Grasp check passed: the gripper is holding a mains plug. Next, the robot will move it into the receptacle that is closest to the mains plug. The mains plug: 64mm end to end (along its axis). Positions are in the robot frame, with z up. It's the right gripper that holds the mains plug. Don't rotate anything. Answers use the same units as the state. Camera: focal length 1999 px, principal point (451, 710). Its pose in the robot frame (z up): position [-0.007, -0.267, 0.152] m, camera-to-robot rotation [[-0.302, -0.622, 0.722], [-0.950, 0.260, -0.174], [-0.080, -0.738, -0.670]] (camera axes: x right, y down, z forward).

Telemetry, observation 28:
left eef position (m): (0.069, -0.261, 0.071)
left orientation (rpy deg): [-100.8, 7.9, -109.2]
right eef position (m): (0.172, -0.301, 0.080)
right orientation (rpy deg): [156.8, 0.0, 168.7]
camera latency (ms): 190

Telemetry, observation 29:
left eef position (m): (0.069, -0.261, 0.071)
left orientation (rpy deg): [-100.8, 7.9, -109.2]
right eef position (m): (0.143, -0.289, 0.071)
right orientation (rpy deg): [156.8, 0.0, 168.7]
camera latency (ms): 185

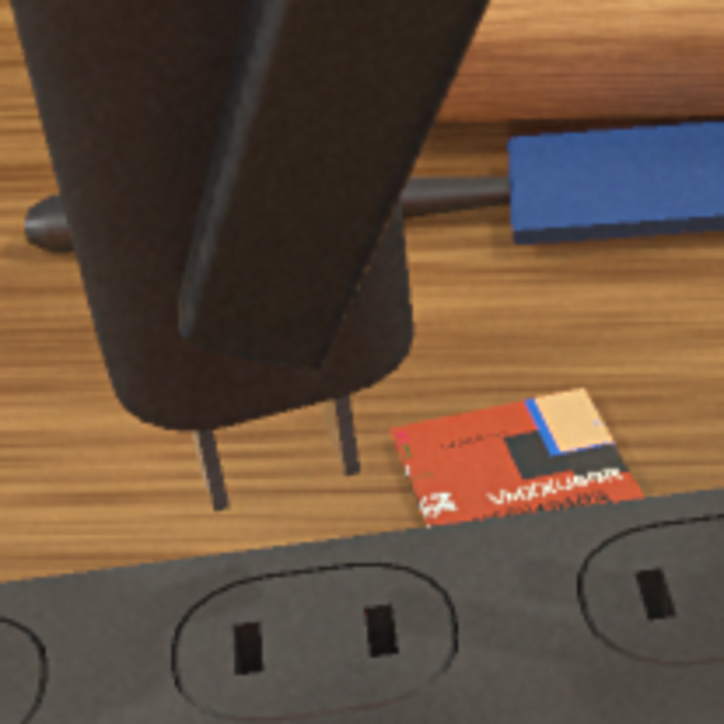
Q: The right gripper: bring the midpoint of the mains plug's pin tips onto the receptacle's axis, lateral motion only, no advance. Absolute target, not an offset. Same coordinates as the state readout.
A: (0.132, -0.288, 0.071)
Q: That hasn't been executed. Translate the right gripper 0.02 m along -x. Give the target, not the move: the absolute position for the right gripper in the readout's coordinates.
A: (0.123, -0.289, 0.071)
